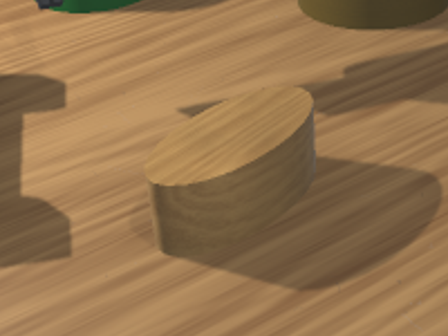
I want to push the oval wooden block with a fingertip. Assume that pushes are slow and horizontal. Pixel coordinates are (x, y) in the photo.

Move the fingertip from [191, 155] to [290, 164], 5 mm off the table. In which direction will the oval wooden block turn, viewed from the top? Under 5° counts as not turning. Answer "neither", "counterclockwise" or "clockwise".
clockwise
